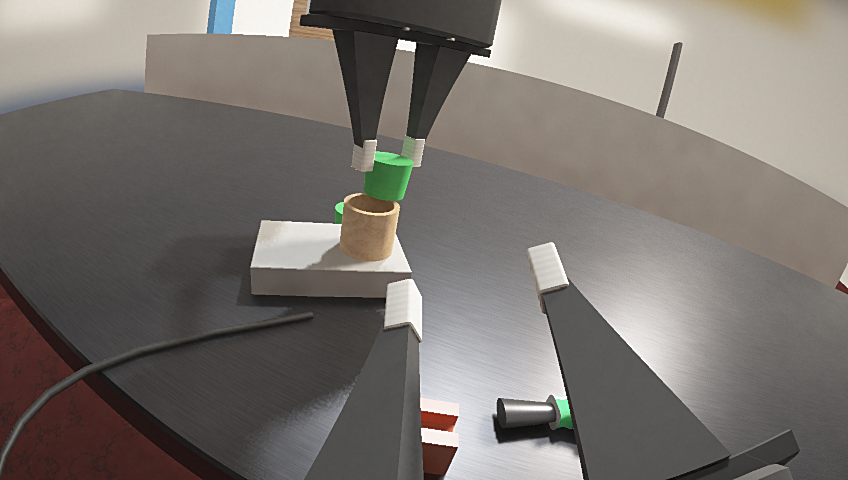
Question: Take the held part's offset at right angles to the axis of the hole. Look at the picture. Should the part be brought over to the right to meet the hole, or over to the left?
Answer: left
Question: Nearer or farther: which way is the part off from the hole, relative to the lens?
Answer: Farther
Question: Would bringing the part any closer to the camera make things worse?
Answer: No
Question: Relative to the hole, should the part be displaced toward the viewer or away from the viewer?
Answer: Toward the viewer
